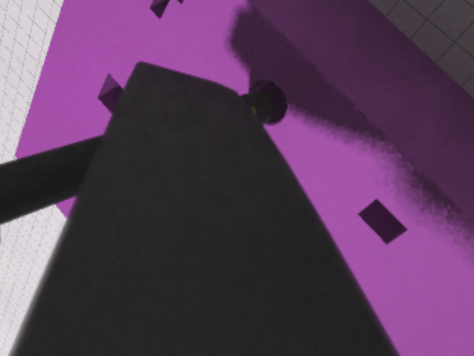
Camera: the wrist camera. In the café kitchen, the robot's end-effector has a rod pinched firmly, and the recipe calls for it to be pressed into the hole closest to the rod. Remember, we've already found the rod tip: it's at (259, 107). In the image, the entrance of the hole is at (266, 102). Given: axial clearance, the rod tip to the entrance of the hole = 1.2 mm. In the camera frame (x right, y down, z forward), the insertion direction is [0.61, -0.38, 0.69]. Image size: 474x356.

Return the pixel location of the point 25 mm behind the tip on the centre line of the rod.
(188, 131)
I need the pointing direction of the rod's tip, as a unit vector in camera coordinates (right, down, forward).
[0.60, -0.26, 0.76]
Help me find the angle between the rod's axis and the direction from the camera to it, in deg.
33.3
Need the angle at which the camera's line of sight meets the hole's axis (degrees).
37.3
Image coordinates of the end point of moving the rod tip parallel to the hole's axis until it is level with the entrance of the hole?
(262, 106)
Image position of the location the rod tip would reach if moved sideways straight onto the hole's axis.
(263, 104)
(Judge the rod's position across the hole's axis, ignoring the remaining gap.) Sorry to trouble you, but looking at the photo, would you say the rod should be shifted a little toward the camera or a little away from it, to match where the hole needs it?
toward
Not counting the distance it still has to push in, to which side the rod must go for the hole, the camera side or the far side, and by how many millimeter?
To the camera side, 1 mm.
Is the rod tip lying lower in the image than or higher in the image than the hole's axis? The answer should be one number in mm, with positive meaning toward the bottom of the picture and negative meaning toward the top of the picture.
0
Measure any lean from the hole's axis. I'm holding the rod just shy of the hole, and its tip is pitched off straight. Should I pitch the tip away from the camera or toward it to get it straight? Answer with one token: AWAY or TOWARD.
TOWARD
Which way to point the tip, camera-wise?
Toward the camera.
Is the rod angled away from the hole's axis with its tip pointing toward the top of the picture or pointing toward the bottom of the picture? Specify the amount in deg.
6.1 deg down
